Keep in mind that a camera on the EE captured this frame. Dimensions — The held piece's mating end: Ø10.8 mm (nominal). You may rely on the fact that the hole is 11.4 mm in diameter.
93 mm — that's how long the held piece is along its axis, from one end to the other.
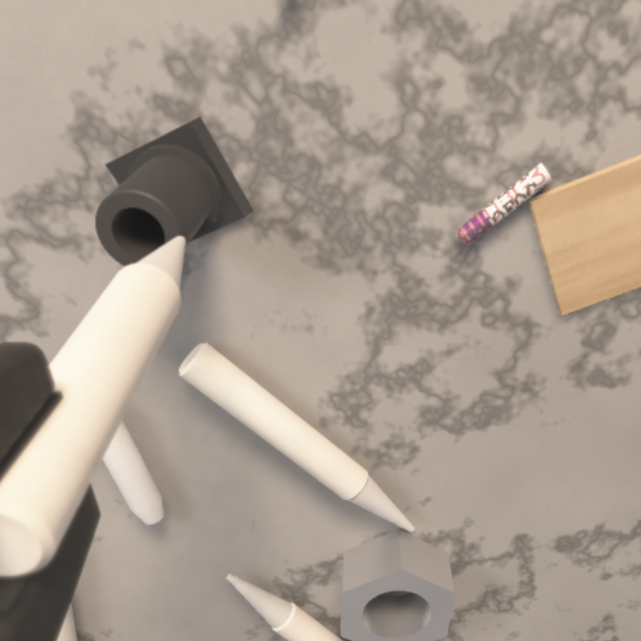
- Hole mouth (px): [138, 233]
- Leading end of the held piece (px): [180, 240]
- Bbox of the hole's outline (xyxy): [111, 207, 165, 258]
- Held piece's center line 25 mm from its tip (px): [151, 288]
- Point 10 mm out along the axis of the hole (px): [123, 250]
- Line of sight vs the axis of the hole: 28.2 deg
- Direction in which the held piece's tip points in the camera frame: [-0.06, -0.59, 0.80]
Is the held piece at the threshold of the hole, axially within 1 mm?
No
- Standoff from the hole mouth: 3.3 mm
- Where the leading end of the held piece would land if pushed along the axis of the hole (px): [184, 235]
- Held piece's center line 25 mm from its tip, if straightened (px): [144, 288]
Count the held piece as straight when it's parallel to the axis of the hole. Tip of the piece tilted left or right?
Left
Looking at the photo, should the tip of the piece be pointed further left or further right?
It should be pointed further right.
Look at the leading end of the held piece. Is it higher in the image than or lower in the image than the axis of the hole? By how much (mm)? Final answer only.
0.5 mm lower
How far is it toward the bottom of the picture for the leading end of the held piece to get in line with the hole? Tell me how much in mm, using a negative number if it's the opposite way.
-0.5
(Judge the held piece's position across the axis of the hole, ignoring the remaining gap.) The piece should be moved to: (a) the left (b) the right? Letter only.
a
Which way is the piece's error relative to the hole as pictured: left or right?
Right
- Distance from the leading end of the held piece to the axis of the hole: 10.0 mm
